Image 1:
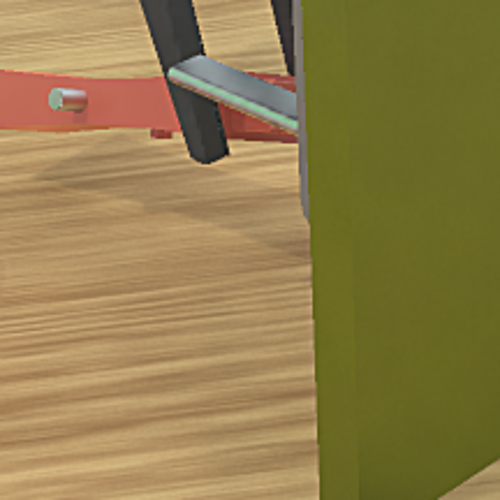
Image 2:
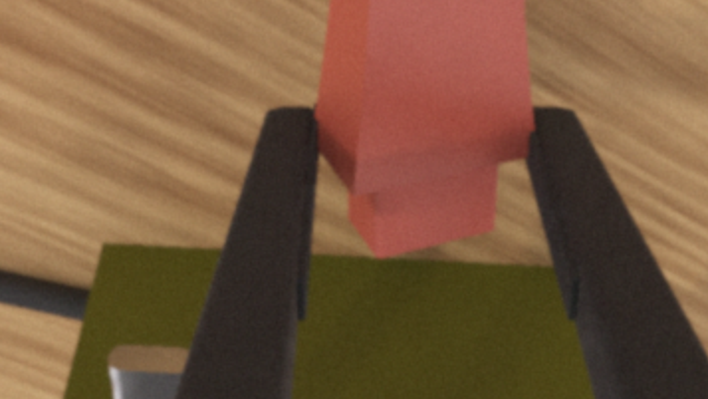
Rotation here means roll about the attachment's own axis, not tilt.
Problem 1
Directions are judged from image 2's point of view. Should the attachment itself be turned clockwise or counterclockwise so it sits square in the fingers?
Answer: Clockwise
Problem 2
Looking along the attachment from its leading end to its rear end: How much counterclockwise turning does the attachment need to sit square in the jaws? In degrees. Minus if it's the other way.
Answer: +23
